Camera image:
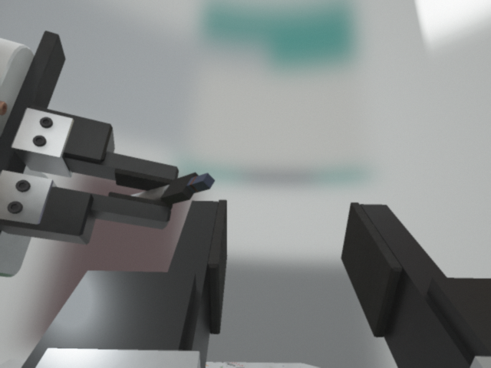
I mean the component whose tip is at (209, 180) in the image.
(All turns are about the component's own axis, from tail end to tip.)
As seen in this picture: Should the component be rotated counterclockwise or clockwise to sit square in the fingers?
counterclockwise
